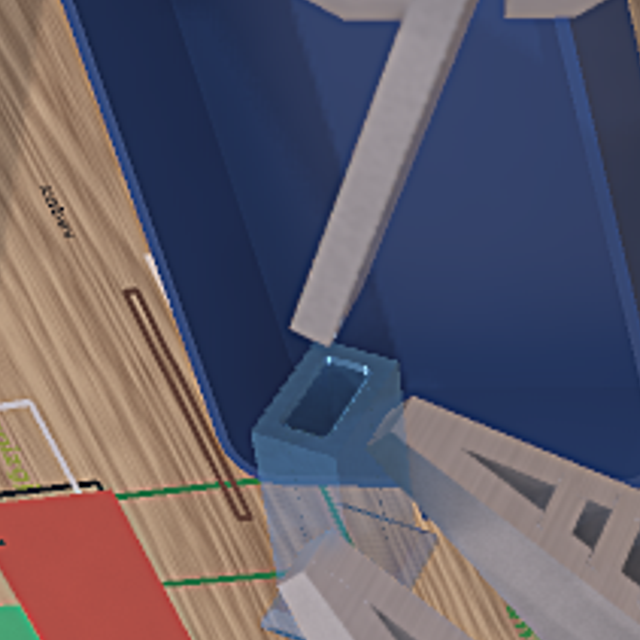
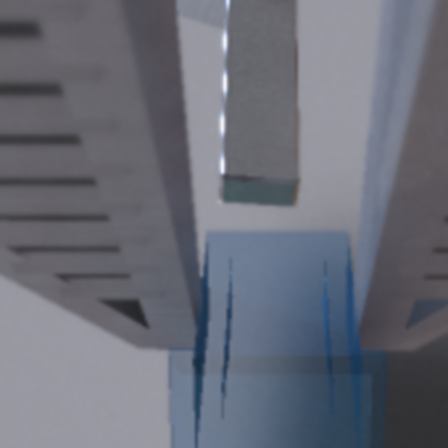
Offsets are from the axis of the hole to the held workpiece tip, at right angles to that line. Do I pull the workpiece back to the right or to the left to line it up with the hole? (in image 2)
right
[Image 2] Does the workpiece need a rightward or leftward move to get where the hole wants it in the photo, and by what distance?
Rightward, 2 mm
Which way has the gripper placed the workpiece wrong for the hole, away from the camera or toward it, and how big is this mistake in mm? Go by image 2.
Toward the camera, 2 mm.
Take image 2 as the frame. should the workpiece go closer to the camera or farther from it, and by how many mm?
farther from the camera, 2 mm
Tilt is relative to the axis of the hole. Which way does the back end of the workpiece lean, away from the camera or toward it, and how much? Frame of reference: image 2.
Toward the camera, 21.5 degrees.
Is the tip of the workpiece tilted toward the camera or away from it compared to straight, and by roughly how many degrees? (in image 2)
Away from the camera, 21.5°
